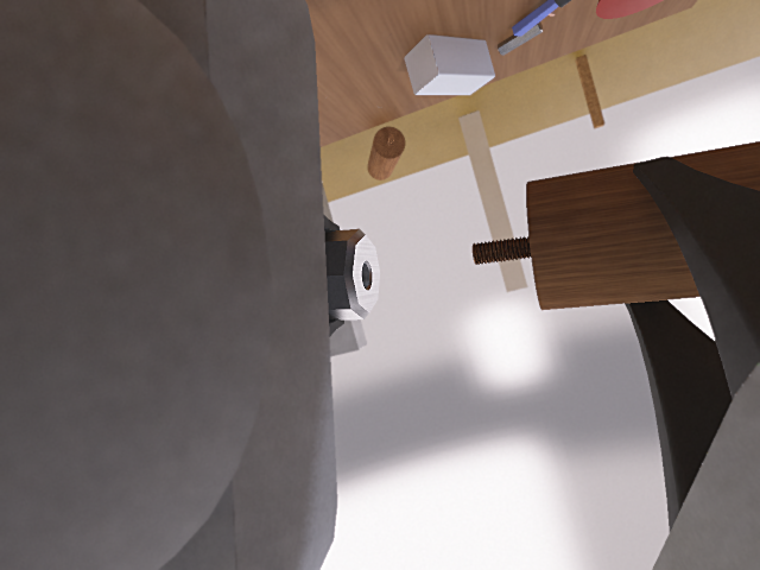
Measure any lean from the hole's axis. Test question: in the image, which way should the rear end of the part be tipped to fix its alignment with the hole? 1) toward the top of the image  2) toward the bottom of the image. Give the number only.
2
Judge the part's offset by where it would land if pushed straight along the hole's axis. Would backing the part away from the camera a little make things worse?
Yes
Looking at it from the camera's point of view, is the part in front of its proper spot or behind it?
behind
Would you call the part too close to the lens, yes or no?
No
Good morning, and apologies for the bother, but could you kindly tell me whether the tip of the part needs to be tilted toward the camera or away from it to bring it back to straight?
Toward
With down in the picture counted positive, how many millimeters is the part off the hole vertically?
-4.3 mm
